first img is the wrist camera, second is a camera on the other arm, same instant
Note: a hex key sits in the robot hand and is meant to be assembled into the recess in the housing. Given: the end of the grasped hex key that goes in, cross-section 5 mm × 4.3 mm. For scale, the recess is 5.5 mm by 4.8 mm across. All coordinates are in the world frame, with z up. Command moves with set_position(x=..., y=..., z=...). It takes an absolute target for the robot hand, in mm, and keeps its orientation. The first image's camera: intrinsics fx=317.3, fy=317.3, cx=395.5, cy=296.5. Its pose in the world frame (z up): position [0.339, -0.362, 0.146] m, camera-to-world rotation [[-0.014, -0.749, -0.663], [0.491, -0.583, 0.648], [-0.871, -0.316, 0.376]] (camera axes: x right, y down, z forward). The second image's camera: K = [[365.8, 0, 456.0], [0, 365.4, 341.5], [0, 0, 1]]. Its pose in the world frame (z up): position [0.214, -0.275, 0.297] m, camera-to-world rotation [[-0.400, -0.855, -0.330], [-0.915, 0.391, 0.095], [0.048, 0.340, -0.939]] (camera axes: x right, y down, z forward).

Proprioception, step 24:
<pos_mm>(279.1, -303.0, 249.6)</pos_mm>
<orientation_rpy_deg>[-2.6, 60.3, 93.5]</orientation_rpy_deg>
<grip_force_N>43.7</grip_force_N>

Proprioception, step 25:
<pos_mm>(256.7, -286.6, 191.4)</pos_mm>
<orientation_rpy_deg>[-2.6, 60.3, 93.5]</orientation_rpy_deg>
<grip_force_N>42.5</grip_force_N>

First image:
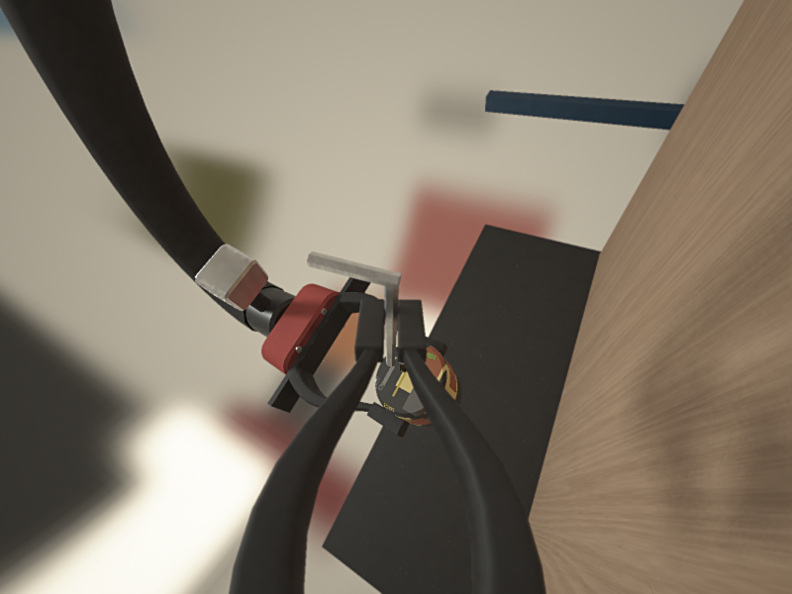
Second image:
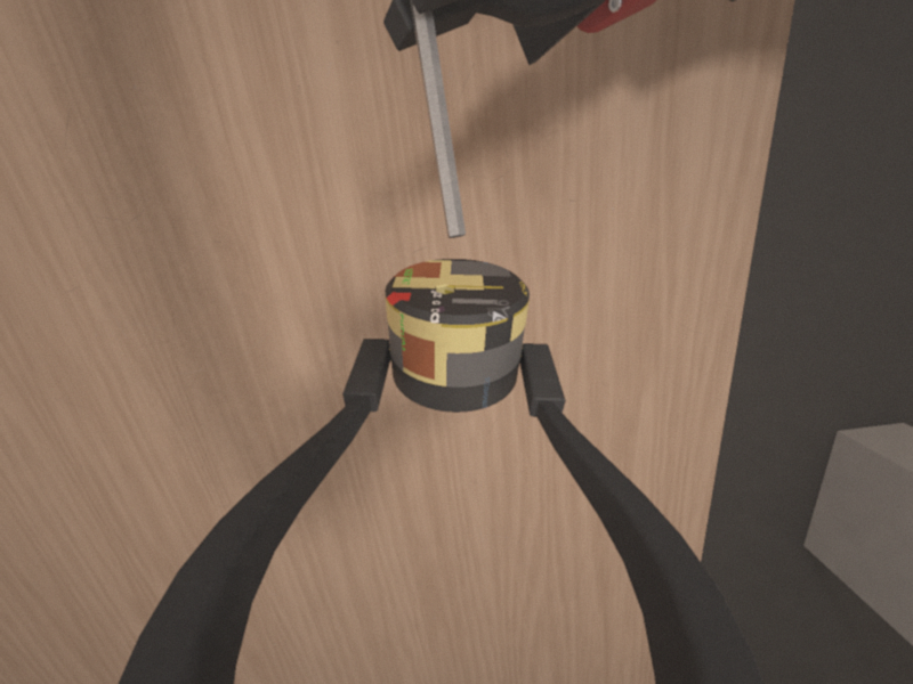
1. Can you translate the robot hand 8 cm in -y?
set_position(x=256.7, y=-366.6, z=191.4)
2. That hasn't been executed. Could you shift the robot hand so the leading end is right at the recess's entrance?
set_position(x=244.7, y=-278.0, z=187.8)
